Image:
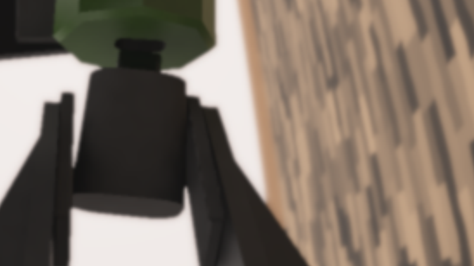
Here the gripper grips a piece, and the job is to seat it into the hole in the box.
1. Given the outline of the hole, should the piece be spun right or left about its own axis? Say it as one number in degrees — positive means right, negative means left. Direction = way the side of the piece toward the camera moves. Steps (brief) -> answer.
Across its leading end, its midline runs from [118, 53] to [161, 57]
Matched to the hole, that would run from [118, 53] to [161, 57]
So it's rolled about 0°
Final answer: 0
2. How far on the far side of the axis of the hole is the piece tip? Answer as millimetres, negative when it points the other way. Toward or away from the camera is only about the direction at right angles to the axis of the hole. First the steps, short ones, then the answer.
Leading end at [139, 55], hole at [140, 45]
Gap along the axis ≈ 1.8 mm
Pushed straight in, it lands at [140, 45]
Its miss has a component of 0.5 px away from the camera
Scale that way ≈ 2.26 px/mm
Offset = 0.5 / 2.26 = 0.2 mm
Final answer: +0.2
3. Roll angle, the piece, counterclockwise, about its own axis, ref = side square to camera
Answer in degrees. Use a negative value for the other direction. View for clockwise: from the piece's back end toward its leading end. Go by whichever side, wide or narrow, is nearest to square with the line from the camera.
-3
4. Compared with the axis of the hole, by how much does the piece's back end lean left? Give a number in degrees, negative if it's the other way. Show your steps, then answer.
Leading end at [139, 55]
20 mm back along its center line: [129, 167]
If it were straight, that would be at [135, 168]
The difference has a component of 6.0 px left
At about 6.14 px/mm, that's 6.0 / 6.14 = 1.0 mm
Its back end leans asin(1.0 / 20) = 3° that way, so its leading end points right
Final answer: +3
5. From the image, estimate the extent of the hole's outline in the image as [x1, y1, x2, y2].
[115, 38, 165, 51]
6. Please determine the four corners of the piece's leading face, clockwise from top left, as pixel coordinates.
[118, 48], [162, 53], [160, 62], [117, 57]
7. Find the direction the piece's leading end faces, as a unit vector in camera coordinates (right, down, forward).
[0.11, -0.89, 0.45]
